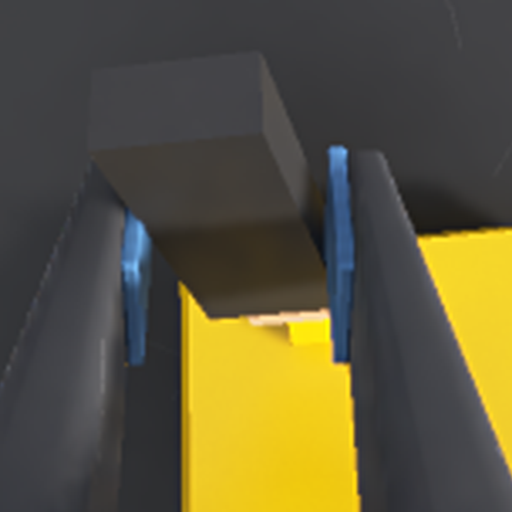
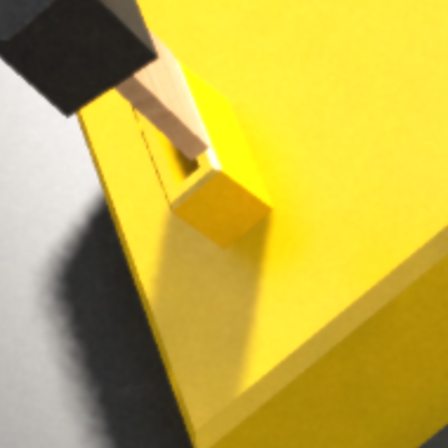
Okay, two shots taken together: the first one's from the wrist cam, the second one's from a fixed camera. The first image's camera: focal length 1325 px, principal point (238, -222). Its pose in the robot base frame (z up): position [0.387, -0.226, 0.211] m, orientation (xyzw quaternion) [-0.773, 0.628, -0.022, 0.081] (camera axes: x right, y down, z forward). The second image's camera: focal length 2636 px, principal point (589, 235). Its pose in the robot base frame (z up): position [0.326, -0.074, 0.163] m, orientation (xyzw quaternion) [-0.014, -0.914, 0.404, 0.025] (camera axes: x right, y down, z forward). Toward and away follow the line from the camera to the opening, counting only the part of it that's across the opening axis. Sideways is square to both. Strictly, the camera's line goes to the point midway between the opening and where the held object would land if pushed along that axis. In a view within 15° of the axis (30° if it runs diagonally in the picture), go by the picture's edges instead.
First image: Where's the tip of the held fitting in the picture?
(294, 315)
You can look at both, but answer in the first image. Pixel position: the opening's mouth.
(340, 297)
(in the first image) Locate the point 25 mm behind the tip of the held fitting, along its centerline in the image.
(256, 246)
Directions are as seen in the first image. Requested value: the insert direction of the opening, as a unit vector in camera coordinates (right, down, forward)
[0.11, 0.72, 0.69]
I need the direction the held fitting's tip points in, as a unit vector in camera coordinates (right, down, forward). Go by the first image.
[0.20, 0.61, 0.76]
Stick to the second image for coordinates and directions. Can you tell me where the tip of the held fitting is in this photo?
(183, 107)
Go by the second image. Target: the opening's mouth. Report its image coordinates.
(170, 132)
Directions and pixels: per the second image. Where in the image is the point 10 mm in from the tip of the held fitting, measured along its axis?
(111, 38)
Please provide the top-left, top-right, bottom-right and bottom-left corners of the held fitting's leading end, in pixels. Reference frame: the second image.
(156, 68), (174, 56), (210, 148), (192, 159)
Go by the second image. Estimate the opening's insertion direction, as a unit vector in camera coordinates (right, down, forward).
[0.54, 0.46, 0.70]
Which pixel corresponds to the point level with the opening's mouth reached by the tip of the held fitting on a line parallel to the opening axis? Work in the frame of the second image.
(231, 143)
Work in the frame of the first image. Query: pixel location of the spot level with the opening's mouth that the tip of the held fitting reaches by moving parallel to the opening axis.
(297, 334)
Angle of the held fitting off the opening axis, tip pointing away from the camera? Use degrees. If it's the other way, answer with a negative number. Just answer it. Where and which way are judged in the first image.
+6.7
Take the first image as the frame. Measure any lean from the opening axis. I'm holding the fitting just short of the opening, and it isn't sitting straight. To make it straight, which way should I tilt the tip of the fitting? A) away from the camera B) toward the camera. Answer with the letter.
B
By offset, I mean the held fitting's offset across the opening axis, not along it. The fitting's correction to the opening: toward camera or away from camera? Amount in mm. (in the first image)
Away from camera, 3.9 mm.
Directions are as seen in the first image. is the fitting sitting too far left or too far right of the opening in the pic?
too far left
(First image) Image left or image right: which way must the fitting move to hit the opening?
Image right
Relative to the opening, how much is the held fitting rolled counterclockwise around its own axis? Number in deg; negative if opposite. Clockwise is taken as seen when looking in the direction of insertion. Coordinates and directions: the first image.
-2.3
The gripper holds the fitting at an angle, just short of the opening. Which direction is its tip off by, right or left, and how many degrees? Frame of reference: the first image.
Right, 6.1 degrees
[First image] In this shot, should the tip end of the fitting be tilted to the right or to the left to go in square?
It should be tilted to the left.
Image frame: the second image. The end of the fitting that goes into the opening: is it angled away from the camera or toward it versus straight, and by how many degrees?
Away from the camera, 7.7°
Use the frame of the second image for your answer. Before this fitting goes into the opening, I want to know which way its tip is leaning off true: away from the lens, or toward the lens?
Away from the lens
